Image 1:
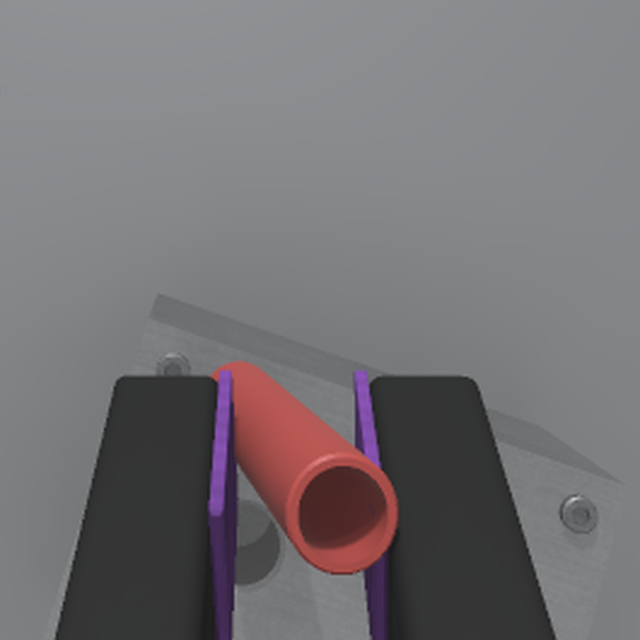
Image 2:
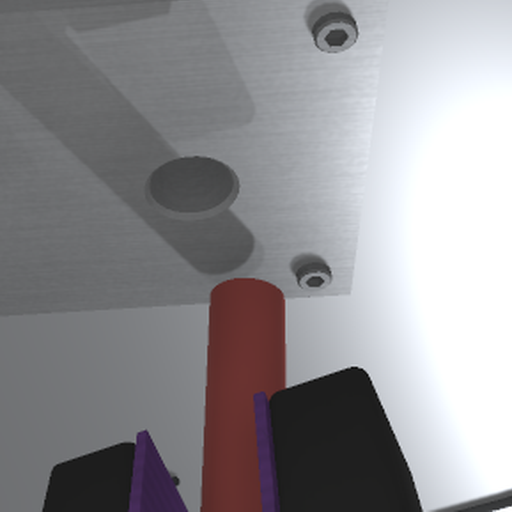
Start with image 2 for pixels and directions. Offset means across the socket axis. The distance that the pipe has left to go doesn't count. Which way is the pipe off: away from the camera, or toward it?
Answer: away
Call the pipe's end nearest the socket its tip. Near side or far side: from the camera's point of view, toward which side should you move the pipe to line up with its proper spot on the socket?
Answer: Near side
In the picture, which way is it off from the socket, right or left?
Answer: right
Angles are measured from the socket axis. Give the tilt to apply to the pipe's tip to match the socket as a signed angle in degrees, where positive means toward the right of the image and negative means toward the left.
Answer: -7°
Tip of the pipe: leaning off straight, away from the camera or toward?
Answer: Toward
